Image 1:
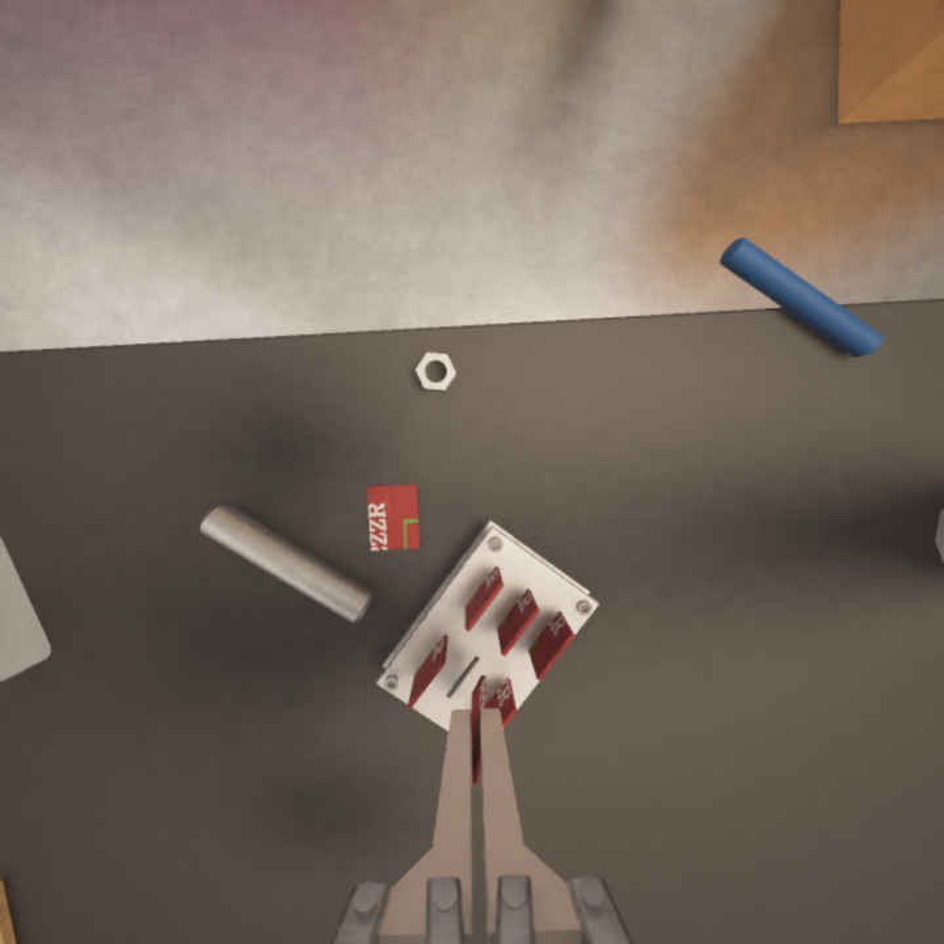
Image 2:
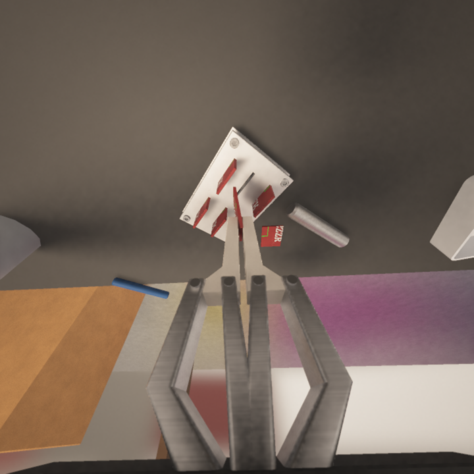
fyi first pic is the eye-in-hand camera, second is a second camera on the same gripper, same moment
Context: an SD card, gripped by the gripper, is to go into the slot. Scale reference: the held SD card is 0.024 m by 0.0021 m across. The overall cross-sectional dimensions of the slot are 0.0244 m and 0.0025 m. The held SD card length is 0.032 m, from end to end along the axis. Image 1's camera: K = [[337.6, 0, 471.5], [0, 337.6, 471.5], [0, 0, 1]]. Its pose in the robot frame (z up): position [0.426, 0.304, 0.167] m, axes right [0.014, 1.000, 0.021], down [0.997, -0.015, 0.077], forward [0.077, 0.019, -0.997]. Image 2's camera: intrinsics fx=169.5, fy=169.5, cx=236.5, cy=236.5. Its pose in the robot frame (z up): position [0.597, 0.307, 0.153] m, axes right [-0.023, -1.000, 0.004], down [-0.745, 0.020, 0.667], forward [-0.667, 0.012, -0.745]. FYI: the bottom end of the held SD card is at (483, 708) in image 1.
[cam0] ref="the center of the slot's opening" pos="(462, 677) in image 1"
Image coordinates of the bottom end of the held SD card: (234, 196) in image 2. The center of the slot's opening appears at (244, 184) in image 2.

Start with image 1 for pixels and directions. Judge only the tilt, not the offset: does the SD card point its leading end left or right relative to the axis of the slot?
right
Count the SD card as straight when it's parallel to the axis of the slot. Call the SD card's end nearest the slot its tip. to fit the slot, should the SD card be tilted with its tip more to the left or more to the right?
left
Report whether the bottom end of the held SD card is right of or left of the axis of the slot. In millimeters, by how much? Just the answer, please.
8.7 mm right
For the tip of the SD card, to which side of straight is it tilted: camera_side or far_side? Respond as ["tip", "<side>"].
["tip", "far_side"]
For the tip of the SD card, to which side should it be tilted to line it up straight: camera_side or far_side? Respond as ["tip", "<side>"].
["tip", "camera_side"]
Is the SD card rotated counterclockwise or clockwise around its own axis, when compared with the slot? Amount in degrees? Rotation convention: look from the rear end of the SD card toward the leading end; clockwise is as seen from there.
37 deg counterclockwise
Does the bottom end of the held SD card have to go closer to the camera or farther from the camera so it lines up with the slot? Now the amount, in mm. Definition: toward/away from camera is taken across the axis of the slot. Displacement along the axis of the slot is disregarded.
0.3 mm farther
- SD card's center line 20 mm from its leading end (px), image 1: (478, 724)
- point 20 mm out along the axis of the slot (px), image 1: (462, 710)
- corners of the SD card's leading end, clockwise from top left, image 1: (480, 675), (485, 675), (486, 744), (481, 744)
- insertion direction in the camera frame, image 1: [-0.02, -0.08, 1.00]
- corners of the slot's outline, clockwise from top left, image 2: (252, 171), (255, 173), (237, 195), (235, 194)
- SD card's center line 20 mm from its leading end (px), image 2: (238, 219)
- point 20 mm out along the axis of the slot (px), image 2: (245, 196)
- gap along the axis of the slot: 19.9 mm
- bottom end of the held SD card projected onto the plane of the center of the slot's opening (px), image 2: (234, 185)
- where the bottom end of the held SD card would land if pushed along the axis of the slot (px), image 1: (481, 675)
